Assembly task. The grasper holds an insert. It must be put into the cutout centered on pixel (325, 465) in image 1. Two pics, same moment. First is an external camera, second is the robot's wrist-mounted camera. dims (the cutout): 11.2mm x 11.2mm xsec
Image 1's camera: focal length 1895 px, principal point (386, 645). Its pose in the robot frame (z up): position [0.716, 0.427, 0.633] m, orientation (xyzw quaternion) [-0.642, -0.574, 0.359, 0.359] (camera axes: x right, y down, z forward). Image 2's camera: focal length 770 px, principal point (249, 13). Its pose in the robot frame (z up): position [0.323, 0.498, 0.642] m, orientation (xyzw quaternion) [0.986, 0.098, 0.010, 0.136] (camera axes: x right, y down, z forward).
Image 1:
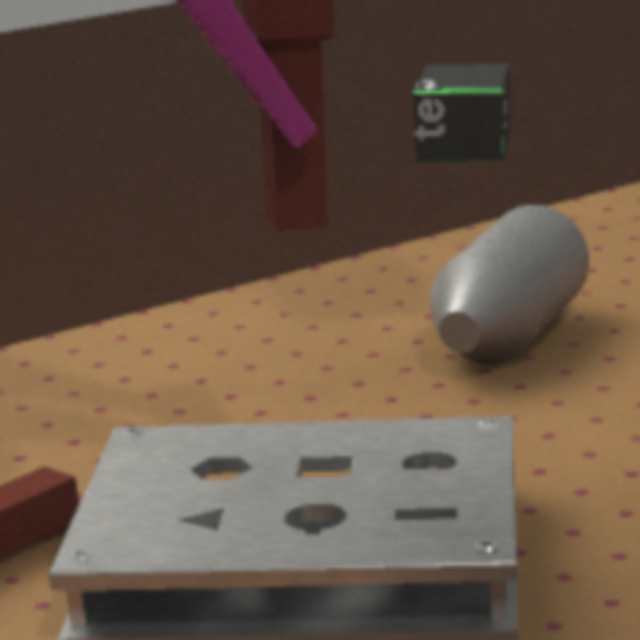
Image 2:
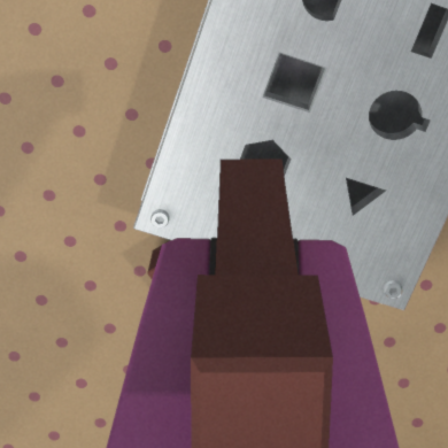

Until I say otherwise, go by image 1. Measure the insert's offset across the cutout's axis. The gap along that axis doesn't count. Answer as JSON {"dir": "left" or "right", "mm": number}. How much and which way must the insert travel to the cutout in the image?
{"dir": "right", "mm": 2.3}
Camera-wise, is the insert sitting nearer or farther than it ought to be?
farther
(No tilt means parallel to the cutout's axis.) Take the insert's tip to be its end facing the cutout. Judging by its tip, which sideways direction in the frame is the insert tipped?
Left
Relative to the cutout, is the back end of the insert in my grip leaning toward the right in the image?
Yes
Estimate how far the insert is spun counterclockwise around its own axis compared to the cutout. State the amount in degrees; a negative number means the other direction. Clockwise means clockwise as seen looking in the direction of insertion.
+18.1
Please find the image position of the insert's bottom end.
(296, 222)
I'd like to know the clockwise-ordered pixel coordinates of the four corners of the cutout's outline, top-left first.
(301, 455), (352, 454), (349, 475), (296, 477)
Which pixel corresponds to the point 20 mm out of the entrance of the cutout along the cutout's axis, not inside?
(318, 376)
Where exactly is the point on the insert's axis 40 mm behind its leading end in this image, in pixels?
(288, 20)
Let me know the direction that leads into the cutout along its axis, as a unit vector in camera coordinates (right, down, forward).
[0.05, 0.87, 0.48]
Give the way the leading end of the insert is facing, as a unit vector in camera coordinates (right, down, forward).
[0.01, 0.87, 0.50]
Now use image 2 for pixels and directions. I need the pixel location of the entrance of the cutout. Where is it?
(294, 82)
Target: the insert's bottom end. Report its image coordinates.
(250, 186)
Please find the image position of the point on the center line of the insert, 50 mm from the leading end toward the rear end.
(259, 395)
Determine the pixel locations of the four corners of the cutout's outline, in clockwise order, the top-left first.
(280, 54), (325, 68), (308, 110), (264, 96)
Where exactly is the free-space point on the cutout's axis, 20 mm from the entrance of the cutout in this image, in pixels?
(299, 116)
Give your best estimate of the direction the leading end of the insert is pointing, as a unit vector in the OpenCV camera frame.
[-0.02, -0.24, 0.97]
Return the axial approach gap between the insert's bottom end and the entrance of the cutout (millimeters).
49.9 mm
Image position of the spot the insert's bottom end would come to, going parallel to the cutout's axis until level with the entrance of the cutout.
(251, 83)
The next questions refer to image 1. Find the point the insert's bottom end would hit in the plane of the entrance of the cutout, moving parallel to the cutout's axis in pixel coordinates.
(313, 448)
